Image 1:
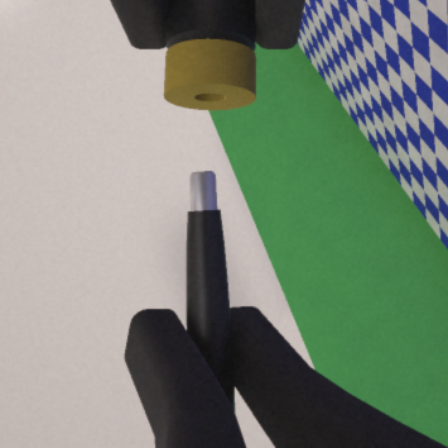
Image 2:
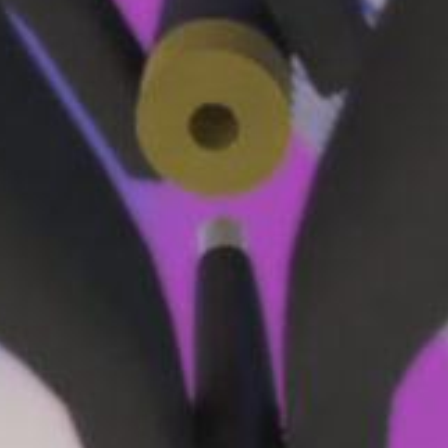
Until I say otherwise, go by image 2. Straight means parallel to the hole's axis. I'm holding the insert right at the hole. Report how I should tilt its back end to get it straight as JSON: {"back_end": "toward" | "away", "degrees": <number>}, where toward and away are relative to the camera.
{"back_end": "toward", "degrees": 2}
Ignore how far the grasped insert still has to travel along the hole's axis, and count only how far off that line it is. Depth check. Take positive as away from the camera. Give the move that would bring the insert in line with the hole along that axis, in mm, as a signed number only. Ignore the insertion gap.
-4
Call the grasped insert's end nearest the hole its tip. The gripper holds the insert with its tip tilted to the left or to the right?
The tip is tilted to the left.
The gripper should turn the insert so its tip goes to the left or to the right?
So the tip goes to the right.
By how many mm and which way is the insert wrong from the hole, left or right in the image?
2 mm right
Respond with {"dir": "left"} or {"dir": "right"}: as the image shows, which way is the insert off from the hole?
{"dir": "right"}
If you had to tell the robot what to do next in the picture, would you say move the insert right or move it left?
I'd say move it left.
